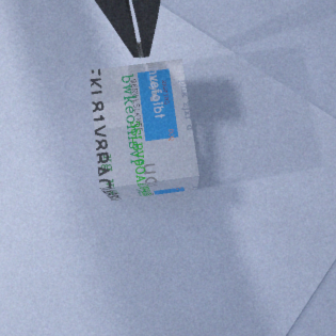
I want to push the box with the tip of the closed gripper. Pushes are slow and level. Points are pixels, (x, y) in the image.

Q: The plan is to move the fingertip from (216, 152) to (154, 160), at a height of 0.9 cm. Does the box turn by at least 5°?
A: Yes.
